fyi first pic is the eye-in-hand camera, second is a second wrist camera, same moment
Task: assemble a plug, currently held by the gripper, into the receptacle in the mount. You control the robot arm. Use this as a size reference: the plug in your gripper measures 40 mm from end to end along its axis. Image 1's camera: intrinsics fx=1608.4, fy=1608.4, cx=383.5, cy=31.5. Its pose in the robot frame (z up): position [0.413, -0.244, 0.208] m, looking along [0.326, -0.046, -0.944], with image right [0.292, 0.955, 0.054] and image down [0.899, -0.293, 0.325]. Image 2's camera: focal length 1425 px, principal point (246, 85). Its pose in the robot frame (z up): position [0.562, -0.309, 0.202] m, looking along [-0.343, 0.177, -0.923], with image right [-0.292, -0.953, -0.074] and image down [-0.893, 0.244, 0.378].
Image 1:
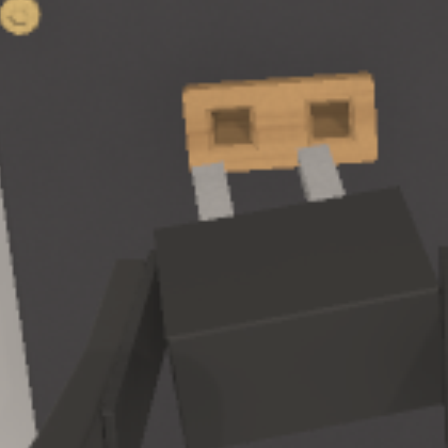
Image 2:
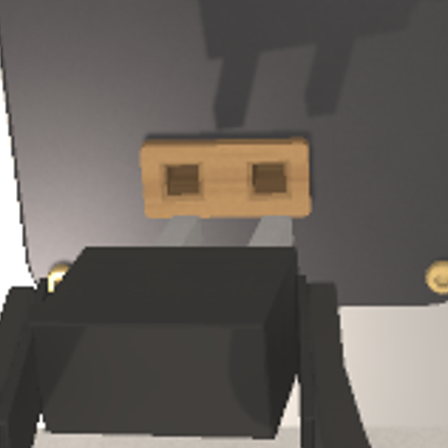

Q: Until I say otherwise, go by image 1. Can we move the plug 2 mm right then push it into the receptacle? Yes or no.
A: No. Tilt the plug's tail end 8° left and 4° closer to the camera, pivoting on its leading end. Turn it 3° clockwise, as seen from its tail end. Then make that move, and guide it straight in.
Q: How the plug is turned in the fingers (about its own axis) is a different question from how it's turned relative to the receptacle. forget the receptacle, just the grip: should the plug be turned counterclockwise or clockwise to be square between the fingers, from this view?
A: clockwise
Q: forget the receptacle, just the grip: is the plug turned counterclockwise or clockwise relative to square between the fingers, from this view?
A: counterclockwise
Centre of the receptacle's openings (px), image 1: (281, 126)
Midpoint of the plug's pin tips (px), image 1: (261, 169)
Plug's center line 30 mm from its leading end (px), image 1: (298, 313)
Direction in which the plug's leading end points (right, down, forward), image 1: [-0.18, -0.39, 0.90]
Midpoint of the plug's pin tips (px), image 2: (232, 228)
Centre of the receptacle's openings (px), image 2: (225, 181)
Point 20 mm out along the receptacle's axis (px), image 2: (211, 252)
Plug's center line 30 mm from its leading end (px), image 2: (174, 337)
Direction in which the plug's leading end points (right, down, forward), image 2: [0.20, -0.30, 0.93]
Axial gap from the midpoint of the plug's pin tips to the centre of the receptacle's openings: 13 mm
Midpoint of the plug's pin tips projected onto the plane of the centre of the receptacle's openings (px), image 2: (240, 183)
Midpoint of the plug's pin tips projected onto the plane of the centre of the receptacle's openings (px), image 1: (263, 125)
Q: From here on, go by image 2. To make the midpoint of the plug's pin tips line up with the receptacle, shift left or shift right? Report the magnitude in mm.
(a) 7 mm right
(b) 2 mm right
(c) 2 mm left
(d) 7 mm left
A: c
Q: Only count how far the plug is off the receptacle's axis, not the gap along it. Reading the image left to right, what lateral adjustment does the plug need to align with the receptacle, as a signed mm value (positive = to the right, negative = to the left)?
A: -2 mm
